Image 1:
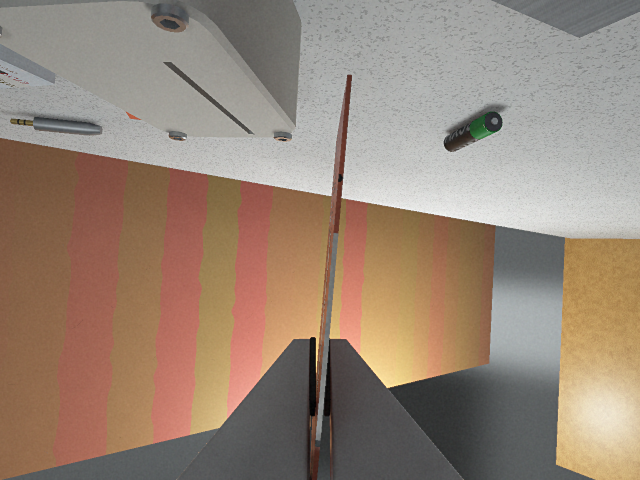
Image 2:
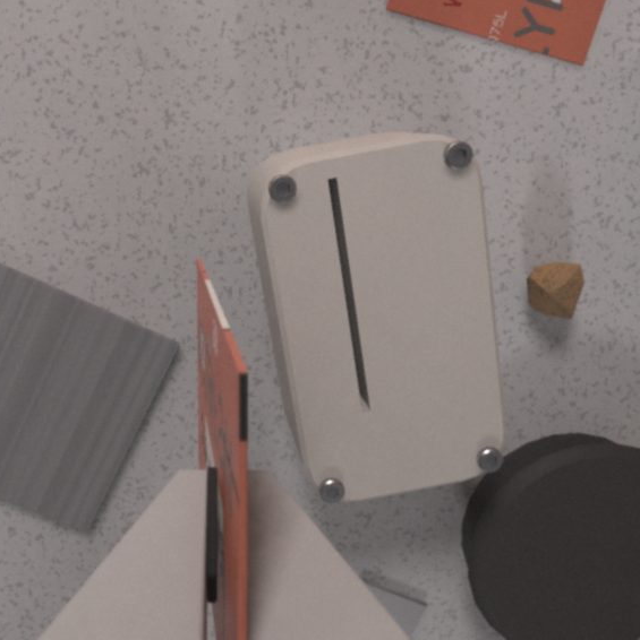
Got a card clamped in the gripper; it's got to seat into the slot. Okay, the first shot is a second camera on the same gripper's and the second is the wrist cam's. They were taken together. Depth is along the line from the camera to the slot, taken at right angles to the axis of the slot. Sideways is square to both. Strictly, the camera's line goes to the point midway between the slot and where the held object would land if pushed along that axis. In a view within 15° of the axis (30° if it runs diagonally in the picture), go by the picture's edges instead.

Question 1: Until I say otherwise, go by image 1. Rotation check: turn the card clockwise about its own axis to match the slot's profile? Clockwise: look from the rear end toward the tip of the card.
no
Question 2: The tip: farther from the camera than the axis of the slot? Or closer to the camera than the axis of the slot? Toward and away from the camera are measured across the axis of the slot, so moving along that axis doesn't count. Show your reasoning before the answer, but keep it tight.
Image 1: tip at [342, 115], slot at [219, 106]
Image 2: tip at [199, 380], slot at [349, 299]
Let g be the gap along the axis, d the offset away from image 1's camera, and s the offset to the right in image 1
s ≈ 31.8 mm
In image 1 it looks -1.9 mm out along the axis: 0.95 g + 0.3 d - 0.04 s = -1.9
In image 2 it looks -35.9 mm across the axis (right is positive): 0.77 d - 0.64 s = -35.9
Solving: g = 5.7 mm, d = -20.2 mm
Final answer: closer
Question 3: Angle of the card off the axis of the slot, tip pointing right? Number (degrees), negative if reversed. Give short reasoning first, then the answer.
Tip at [342, 115]
50 mm back along its center line: [324, 320]
If it were straight, that would be at [330, 323]
The difference has a component of 4.5 px left
At about 4.11 px/mm, that's 4.5 / 4.11 = 1.1 mm
Its rear end leans asin(1.1 / 50) = 1° that way, so its tip points right
Final answer: 1
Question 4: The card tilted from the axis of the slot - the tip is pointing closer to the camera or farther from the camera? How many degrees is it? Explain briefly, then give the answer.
If it were straight, the card would be seen about 72° from end-on
It's seen about 75° from end-on
Its rear end leans 75 - 72 = 3° farther from the camera, so its tip points closer to the camera
Final answer: closer, 3°
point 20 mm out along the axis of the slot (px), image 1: [214, 177]
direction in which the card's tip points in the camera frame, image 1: [0.09, -1.00, -0.02]
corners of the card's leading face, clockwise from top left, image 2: [196, 264], [200, 264], [202, 488], [198, 488]
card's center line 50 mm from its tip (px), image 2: [217, 475]
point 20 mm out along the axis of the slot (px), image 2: [372, 323]
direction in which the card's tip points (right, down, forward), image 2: [-0.09, -0.19, 0.98]
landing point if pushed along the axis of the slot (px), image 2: [199, 371]
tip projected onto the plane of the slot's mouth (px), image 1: [343, 91]
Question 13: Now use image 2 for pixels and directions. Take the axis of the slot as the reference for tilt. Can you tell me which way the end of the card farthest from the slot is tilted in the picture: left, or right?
Right
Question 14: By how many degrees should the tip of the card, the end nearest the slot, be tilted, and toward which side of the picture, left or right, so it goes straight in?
3° to the right
